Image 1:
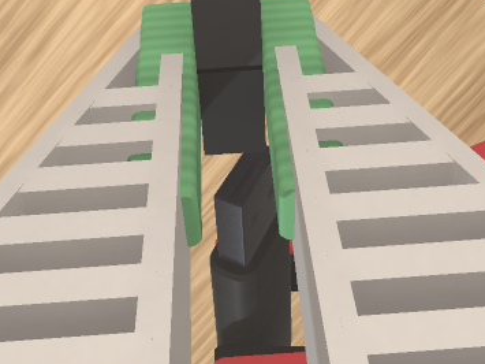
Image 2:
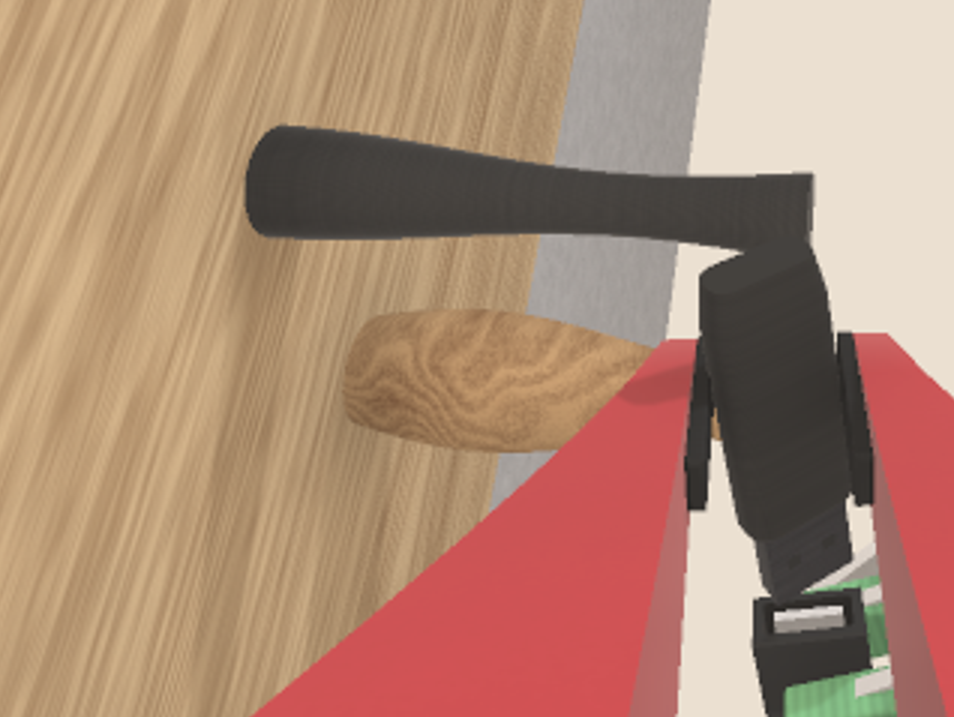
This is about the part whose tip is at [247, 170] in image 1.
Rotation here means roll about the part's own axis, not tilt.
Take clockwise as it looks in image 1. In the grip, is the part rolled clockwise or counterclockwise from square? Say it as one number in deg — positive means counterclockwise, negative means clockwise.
-29

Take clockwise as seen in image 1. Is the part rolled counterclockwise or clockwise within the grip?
Clockwise

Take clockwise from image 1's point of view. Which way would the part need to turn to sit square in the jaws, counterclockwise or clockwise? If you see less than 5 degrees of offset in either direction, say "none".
Counterclockwise

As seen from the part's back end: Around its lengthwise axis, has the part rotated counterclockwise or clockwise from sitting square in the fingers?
Counterclockwise
